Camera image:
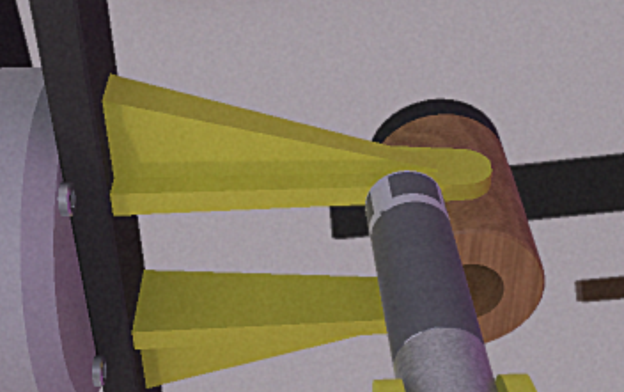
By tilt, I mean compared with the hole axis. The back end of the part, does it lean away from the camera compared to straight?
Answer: No
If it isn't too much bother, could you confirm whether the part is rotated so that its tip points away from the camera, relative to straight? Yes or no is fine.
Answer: Yes
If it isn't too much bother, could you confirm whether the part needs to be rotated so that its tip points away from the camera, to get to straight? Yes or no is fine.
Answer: No
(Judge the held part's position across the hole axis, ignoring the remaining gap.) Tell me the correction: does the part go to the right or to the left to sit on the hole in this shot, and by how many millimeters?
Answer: To the right, 5.9 millimeters
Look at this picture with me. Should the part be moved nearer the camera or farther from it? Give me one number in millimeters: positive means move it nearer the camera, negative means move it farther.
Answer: -21.0 mm
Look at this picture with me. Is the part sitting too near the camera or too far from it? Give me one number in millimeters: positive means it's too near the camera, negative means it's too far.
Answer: +21.0 mm
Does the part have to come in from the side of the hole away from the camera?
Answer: No
